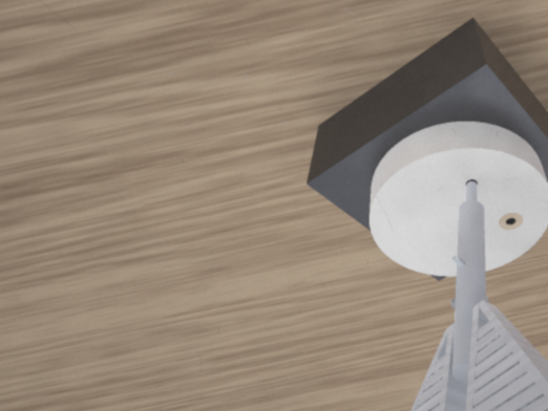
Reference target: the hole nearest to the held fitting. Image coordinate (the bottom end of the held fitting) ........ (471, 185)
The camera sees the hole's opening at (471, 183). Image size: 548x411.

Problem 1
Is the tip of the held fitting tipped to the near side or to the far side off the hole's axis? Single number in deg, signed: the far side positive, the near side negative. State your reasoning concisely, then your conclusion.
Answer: Tip at (471, 185)
50 mm back along its center line: (470, 307)
If it were straight, that would be at (493, 311)
The difference has a component of 6.5 px to the near side
At about 2.08 px/mm, that's 6.5 / 2.08 = 3.1 mm
Its tail end leans asin(3.1 / 50) = 4° that way, so its tip points to the far side
Answer: 4
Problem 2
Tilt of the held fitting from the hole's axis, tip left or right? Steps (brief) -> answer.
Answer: Tip at (471, 185)
50 mm back along its center line: (470, 307)
If it were straight, that would be at (493, 311)
The difference has a component of 21.8 px left
At about 3.64 px/mm, that's 21.8 / 3.64 = 6.0 mm
Its tail end leans asin(6.0 / 50) = 7° that way, so its tip points right
Answer: right
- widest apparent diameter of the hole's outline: 12 px
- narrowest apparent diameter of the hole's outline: 9 px
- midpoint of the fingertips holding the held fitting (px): (470, 318)
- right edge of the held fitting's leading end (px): (477, 184)
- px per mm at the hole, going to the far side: 2.0
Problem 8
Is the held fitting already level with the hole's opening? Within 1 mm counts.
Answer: yes
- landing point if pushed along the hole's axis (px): (471, 183)
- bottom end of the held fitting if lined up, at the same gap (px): (471, 185)
